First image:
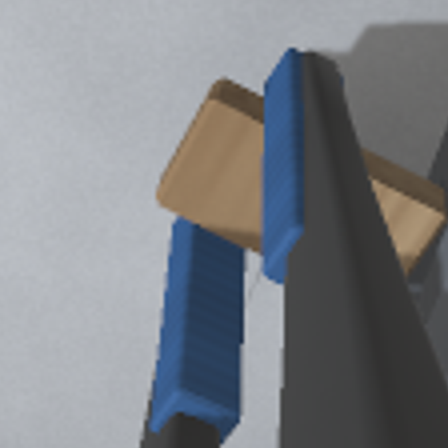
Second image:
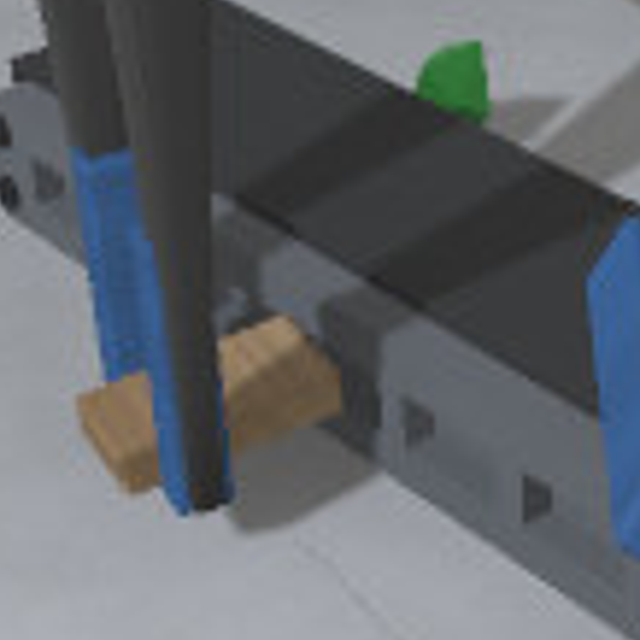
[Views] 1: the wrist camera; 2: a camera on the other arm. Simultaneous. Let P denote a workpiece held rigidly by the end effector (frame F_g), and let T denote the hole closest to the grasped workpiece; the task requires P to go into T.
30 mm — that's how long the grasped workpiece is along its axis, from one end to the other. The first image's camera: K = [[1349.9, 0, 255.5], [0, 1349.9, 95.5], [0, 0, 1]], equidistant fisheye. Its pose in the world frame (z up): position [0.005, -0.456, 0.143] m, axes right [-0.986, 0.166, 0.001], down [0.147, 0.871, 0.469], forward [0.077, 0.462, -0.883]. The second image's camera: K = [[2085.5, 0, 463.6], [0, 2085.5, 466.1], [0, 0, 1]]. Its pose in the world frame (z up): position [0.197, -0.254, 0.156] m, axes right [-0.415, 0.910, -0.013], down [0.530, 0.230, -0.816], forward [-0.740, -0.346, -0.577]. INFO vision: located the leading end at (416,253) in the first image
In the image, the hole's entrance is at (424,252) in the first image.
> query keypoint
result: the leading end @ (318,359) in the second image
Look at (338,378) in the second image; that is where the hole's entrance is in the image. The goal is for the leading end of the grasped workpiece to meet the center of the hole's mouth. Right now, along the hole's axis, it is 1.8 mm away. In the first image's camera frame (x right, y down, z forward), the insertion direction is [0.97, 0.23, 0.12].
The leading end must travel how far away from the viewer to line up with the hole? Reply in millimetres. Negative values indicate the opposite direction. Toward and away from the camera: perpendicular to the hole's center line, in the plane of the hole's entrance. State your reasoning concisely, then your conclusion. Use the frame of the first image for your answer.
The first image: leading end at (416,253), hole at (424,252)
The second image: leading end at (318,359), hole at (338,378)
Let g be the gap along the axis, d the offset away from the first image's camera, and s the offset downward in the first image
s ≈ 0.3 mm
In the first image it looks 0.9 mm out along the axis: 0.96 g + 0.27 d = 0.9
In the second image it looks -3.2 mm across the axis (down is positive): 0.99 d + 0.11 s = -3.2
Solving: g = 1.9 mm, d = -3.3 mm
Answer: 3.3

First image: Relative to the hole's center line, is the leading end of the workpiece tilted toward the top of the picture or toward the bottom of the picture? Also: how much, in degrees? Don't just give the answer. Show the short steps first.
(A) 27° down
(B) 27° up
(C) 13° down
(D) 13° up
Leading end at (416,253)
30 mm back along its center line: (185,138)
If it were straight, that would be at (164,197)
The difference has a component of 61.8 px toward the top of the picture
At about 8.88 px/mm, that's 61.8 / 8.88 = 7.0 mm
Its tail end leans asin(7.0 / 30) = 13° that way, so its leading end points toward the bottom of the picture
Answer: C
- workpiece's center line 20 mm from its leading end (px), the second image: (174,417)
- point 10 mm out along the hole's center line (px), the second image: (275,407)
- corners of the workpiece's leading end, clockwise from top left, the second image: (292,320), (339,370), (344,400), (298,349)
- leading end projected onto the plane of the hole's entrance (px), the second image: (329,354)
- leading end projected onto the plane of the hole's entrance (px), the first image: (431,256)

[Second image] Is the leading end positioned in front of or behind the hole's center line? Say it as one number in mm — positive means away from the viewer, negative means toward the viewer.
-0.6

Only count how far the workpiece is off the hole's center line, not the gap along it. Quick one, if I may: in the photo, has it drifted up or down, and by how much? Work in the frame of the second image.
Up, 3.2 mm
